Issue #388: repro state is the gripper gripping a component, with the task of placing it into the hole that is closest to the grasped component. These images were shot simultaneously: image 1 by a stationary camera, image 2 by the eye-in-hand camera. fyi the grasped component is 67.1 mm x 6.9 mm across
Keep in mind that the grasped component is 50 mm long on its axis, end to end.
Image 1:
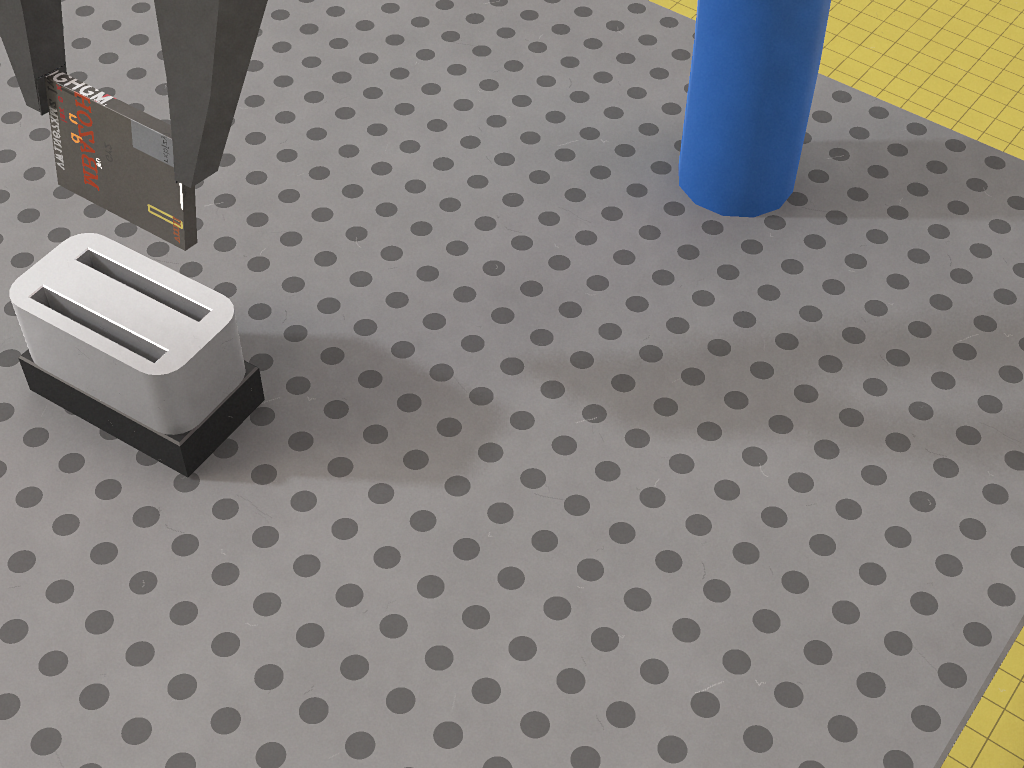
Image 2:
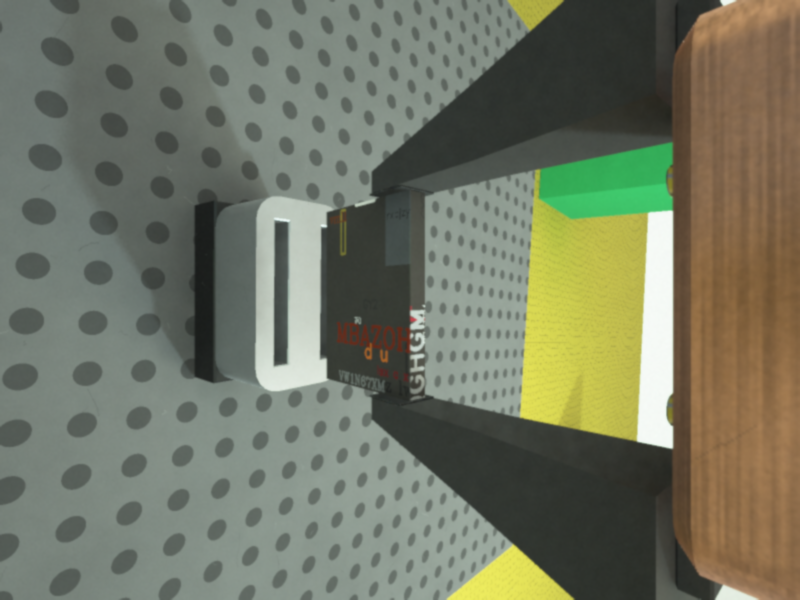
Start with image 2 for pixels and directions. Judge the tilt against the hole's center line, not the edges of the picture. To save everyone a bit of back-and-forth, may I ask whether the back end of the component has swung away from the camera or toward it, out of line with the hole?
Toward

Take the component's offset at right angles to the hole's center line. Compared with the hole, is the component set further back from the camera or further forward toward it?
Further forward
